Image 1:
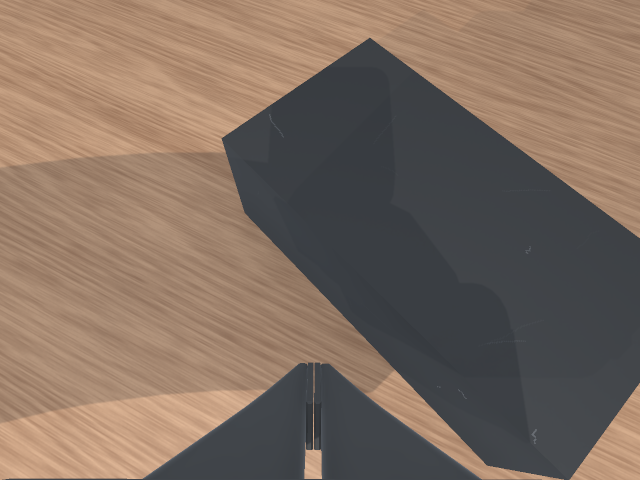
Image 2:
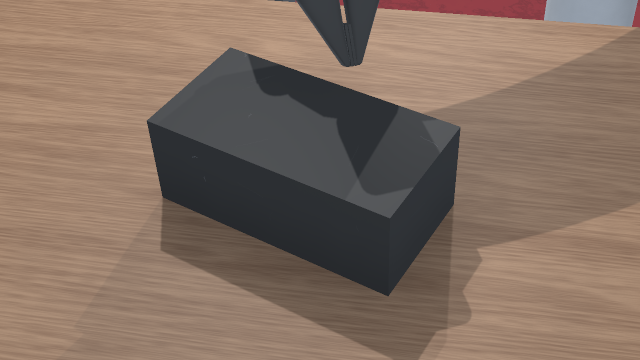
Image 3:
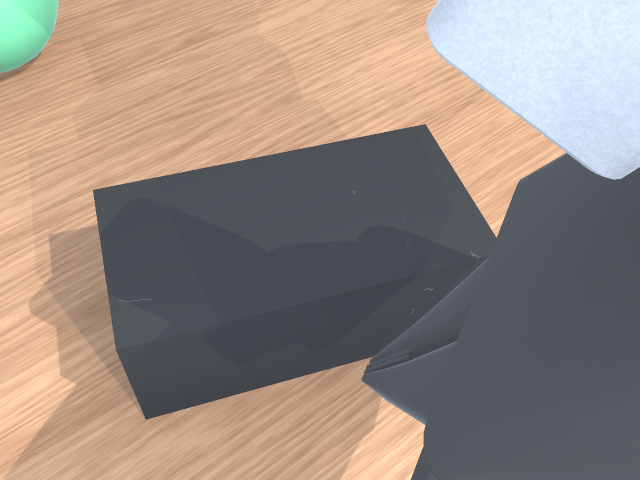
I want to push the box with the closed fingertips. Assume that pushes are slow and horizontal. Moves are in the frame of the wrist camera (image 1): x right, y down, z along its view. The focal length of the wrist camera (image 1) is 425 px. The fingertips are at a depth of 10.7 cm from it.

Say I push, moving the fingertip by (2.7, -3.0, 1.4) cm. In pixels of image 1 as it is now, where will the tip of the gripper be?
(410, 258)

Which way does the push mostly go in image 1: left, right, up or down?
up

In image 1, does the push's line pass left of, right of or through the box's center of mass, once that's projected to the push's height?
Through it

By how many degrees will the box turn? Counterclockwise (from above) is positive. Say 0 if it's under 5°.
0

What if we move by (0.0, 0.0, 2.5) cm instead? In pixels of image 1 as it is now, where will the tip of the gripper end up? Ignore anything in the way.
(315, 355)
